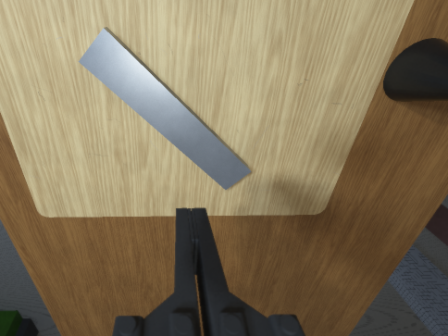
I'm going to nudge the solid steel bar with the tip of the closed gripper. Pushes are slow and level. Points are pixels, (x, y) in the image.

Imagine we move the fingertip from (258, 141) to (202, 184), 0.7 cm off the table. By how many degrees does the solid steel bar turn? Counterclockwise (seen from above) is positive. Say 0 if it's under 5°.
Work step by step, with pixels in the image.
In the image, it goes mostly left.
The center of mass is at (175, 120).
The push's line passes below the center of mass.
Pushing left, below the center of mass, turns it clockwise.
Answer: -28
